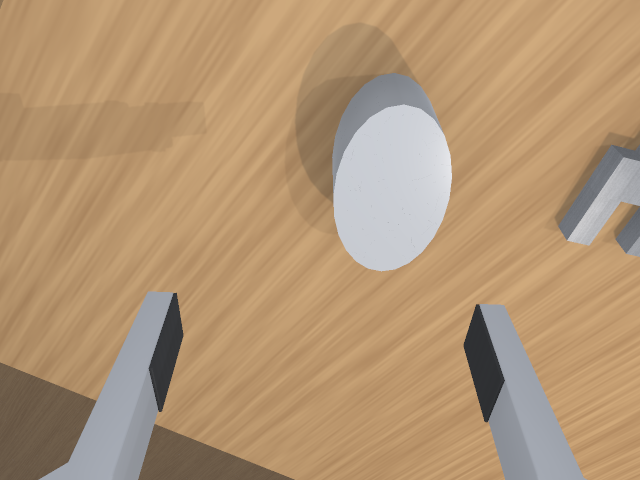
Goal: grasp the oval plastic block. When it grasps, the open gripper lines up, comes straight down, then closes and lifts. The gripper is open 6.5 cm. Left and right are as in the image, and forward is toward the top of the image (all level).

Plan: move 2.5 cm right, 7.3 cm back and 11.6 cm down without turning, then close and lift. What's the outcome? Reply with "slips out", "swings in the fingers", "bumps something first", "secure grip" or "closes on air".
slips out

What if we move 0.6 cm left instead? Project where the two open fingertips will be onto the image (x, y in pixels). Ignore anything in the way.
[154, 314] and [444, 325]
